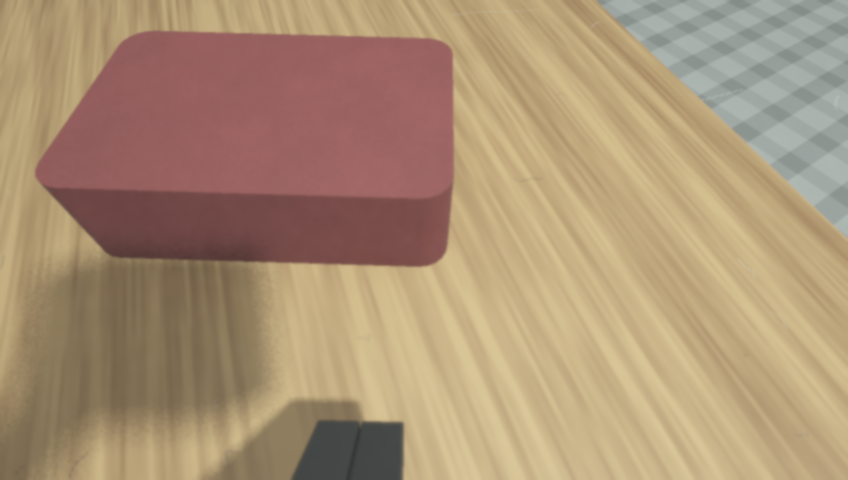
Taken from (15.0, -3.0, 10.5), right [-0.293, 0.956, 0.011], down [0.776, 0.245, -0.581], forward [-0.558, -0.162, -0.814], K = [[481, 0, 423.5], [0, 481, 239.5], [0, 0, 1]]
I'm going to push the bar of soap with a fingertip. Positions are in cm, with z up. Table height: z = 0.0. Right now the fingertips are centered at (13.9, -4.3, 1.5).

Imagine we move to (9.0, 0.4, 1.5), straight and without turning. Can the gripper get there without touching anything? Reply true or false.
true
